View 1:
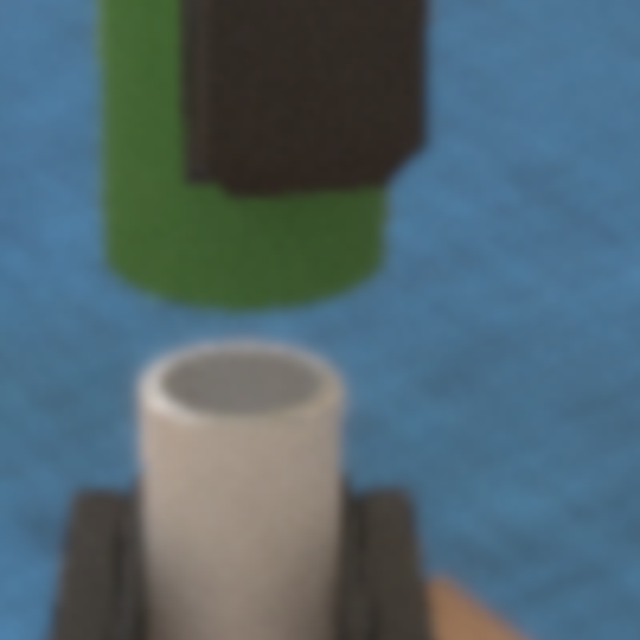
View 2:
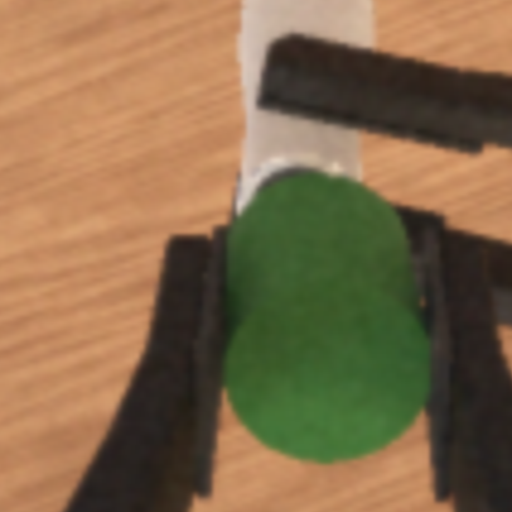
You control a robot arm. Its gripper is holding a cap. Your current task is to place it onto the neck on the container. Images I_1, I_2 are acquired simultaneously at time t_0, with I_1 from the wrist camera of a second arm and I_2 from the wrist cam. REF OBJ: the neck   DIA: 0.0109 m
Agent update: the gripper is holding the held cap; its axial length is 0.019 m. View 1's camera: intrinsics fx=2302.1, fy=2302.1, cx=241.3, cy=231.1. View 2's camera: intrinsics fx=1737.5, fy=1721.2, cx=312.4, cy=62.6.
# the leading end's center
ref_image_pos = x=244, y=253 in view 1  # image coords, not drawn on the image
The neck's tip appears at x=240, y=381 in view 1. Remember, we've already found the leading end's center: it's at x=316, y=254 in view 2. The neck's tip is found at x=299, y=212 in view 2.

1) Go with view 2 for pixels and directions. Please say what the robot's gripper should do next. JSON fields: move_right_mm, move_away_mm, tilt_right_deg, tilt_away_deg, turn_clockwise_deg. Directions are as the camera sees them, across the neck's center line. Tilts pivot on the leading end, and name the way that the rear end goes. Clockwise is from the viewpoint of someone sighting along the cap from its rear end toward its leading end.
{"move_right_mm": -1.5, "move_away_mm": -0.1, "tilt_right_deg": -3, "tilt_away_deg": 0, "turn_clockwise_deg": 0}
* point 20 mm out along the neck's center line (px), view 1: x=239, y=24
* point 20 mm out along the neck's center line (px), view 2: x=295, y=323
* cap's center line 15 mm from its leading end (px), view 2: x=325, y=344
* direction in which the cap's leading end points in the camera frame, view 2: [-0.04, -0.34, 0.94]
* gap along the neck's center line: 8 mm
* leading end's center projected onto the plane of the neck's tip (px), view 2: x=317, y=214
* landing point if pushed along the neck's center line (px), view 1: x=244, y=392
